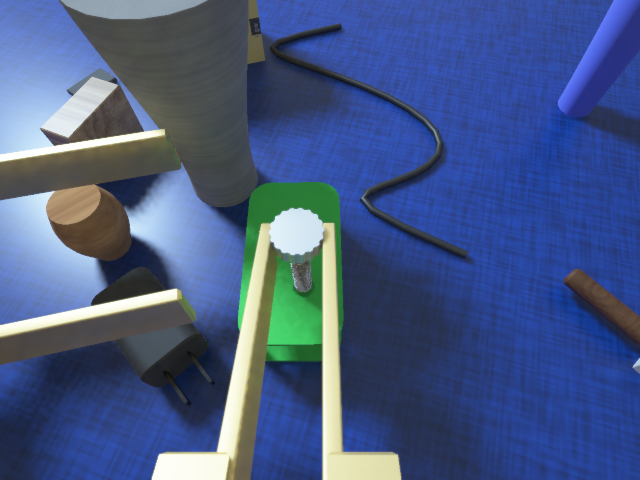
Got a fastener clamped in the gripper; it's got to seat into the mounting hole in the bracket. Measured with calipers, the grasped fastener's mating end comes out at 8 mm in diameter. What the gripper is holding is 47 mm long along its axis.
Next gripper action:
It's lined up and straight, so push it straight in.
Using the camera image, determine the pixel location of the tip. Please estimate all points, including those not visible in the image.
(303, 284)
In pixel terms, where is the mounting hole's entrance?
(303, 287)
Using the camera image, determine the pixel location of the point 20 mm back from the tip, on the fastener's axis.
(300, 264)
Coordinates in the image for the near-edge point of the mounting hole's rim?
(304, 295)
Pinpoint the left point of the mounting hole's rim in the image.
(294, 288)
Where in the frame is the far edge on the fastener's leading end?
(302, 276)
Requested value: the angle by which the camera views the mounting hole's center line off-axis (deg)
23
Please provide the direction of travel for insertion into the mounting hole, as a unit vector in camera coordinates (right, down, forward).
[0.01, 0.49, 0.87]
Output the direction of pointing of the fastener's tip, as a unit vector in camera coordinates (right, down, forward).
[0.01, 0.49, 0.87]
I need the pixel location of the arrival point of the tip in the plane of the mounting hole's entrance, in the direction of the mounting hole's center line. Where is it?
(303, 287)
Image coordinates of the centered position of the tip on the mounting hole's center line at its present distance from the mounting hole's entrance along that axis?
(303, 284)
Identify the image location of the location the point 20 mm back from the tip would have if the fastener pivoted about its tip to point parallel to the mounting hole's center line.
(300, 264)
